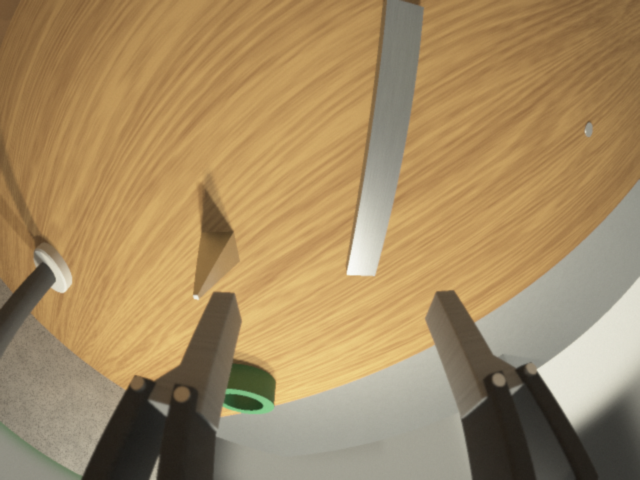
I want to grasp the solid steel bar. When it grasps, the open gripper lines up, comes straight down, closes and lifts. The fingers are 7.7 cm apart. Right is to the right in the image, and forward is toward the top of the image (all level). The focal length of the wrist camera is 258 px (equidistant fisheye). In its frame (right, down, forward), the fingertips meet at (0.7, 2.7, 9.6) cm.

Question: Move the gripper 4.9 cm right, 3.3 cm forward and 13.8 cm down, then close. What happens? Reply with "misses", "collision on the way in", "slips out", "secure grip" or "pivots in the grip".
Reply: slips out
